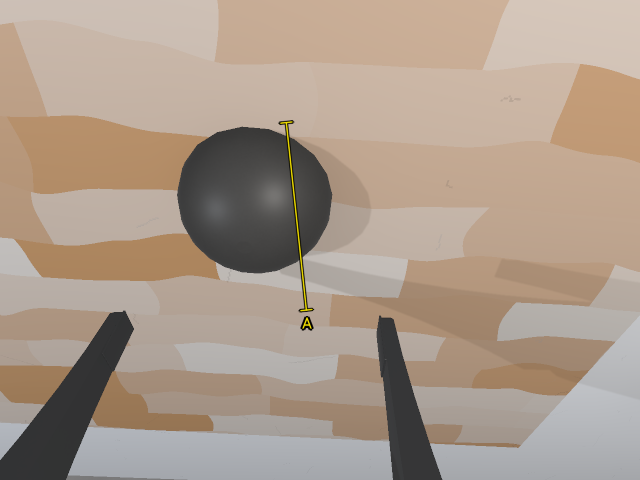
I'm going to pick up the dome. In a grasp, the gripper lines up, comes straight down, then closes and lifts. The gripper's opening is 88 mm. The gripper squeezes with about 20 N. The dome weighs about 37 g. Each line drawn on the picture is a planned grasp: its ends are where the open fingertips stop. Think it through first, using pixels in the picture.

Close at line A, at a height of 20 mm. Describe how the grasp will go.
Open fingertips: [286, 122] and [306, 310]
Way in: clear.
The fingers overlap it by 8 mm from their tips.
They meet a corner or a slope.
That's too steep for friction to hold.
Answer: It slips out of the fingers as they lift.
